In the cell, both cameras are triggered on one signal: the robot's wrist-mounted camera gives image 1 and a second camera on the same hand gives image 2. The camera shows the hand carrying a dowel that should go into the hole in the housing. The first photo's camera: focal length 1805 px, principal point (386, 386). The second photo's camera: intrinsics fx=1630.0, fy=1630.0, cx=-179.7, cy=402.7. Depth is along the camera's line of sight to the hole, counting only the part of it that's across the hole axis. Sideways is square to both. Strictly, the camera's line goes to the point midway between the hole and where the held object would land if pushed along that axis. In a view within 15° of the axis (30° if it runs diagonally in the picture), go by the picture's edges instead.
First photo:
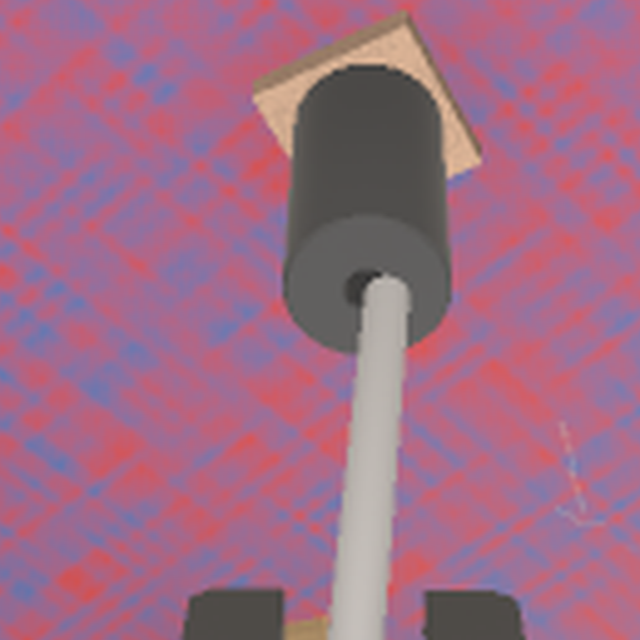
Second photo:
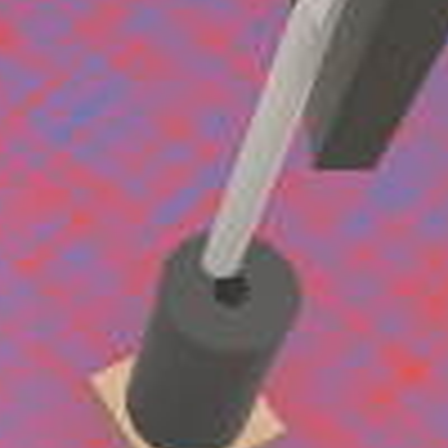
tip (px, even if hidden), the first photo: (387, 292)
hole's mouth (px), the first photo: (367, 290)
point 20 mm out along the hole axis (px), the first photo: (366, 422)
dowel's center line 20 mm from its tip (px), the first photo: (375, 424)
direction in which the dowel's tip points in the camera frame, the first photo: [0.05, -0.60, 0.80]
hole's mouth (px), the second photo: (231, 288)
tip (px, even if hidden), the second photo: (219, 263)
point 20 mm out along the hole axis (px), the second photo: (267, 192)
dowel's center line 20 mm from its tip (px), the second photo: (254, 173)
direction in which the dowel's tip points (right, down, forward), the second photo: [0.05, 0.38, 0.92]
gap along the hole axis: 2 mm
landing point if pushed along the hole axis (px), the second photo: (215, 274)
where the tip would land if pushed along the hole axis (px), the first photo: (387, 277)

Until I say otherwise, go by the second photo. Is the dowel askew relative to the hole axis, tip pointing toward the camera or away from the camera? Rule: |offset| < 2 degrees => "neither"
away

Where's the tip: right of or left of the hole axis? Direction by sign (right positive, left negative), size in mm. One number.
-2

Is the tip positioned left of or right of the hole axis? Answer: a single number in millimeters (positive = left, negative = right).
2

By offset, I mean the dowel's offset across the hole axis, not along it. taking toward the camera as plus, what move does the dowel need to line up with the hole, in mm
+1 mm

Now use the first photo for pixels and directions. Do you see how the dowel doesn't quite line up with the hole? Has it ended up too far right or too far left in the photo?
It's ended up too far right.

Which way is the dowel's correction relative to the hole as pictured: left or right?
Left
